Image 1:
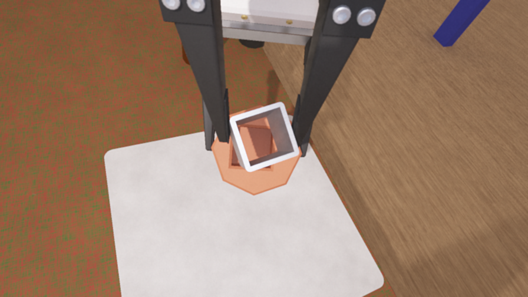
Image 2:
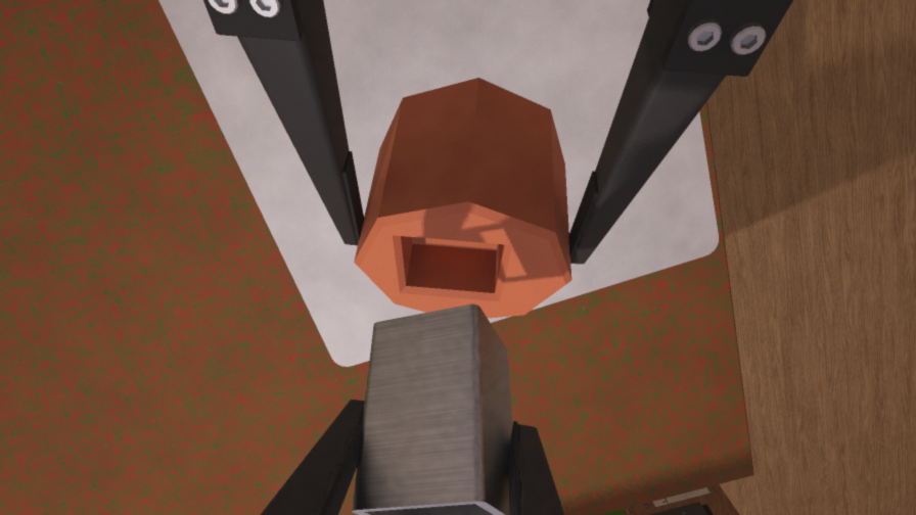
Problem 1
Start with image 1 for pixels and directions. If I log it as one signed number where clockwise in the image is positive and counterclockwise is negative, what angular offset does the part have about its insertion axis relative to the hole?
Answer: -22.3°
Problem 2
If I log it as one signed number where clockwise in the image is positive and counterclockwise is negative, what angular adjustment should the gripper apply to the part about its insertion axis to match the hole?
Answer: 22.3°
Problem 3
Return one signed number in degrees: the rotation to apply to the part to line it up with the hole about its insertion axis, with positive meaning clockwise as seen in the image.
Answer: 22.3
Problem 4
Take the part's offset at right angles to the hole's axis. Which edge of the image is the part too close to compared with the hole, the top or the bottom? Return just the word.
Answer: top
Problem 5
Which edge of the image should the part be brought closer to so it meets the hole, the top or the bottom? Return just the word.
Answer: bottom
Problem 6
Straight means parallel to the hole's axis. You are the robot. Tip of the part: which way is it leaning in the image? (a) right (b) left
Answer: b
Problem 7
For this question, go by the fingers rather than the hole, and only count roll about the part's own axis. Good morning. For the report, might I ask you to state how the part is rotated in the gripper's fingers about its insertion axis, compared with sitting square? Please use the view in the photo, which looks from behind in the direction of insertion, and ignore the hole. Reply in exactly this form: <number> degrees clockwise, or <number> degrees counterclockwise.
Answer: 22.9 degrees counterclockwise
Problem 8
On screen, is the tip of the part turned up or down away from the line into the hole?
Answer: down
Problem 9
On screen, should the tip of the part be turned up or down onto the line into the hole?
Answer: up
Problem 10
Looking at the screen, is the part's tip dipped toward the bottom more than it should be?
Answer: Yes
